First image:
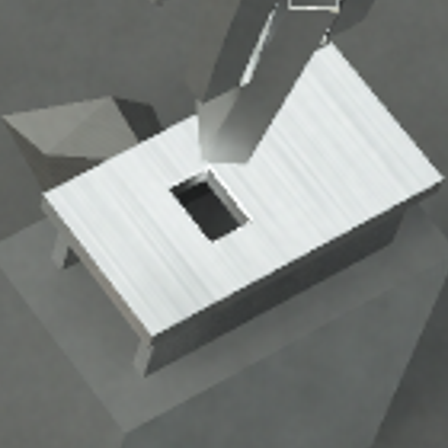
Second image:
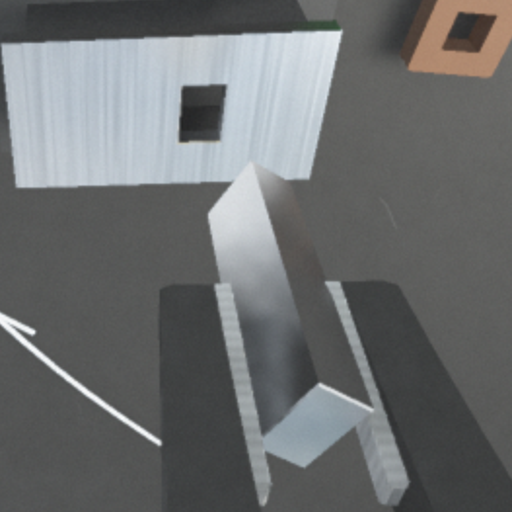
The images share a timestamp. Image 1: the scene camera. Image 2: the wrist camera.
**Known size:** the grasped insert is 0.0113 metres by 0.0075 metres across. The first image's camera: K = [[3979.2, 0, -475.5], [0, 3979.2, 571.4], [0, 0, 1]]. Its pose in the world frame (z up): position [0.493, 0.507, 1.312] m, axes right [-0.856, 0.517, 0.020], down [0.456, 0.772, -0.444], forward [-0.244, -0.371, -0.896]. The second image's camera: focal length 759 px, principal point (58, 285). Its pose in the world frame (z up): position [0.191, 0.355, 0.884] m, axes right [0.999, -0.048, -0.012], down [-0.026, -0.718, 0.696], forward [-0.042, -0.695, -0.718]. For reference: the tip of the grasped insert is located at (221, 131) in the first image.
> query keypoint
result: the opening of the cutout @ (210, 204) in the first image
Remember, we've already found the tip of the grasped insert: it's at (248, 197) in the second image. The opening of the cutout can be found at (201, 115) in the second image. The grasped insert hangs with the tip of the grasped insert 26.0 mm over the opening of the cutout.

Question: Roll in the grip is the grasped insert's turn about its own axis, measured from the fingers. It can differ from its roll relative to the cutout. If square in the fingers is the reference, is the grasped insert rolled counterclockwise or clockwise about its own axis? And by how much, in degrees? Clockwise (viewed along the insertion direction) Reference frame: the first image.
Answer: clockwise, 31 deg

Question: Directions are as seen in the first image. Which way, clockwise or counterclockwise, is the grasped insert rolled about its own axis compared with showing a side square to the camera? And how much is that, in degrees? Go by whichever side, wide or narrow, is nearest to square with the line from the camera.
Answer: counterclockwise, 30 deg

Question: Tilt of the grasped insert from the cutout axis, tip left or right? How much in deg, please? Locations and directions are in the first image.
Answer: left, 7 deg

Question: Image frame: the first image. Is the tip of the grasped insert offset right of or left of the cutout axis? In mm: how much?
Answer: left, 1.9 mm

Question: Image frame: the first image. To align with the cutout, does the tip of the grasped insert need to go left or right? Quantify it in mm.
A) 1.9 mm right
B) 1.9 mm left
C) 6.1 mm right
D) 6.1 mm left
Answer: A

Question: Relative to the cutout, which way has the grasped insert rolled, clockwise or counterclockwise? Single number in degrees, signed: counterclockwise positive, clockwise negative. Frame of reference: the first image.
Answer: -31

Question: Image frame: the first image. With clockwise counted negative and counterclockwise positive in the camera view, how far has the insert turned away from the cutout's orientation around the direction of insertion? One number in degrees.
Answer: -31°

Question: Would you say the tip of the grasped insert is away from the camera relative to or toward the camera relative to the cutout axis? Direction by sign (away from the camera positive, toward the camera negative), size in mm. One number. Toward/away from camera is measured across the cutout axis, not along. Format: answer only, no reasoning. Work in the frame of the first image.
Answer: -3.7

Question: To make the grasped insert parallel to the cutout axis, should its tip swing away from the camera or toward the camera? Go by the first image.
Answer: toward

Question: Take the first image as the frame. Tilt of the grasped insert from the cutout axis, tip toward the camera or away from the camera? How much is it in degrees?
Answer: away, 3 deg

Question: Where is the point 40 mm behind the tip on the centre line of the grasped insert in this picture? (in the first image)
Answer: (295, 3)

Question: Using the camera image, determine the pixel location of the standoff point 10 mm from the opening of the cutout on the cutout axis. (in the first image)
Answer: (221, 171)

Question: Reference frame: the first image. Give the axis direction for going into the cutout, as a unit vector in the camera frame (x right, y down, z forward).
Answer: [-0.02, 0.44, 0.90]

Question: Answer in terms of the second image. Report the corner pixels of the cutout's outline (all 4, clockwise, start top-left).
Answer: (181, 86), (227, 85), (220, 141), (177, 143)

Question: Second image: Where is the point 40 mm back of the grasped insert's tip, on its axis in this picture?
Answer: (296, 374)

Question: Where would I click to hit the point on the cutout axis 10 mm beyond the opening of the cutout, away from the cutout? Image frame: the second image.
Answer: (208, 145)

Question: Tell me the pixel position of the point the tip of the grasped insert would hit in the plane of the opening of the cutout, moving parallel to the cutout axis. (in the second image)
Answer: (224, 110)

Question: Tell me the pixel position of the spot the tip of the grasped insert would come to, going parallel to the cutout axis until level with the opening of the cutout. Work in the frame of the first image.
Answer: (192, 218)

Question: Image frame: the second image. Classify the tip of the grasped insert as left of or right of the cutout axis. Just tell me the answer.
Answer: right
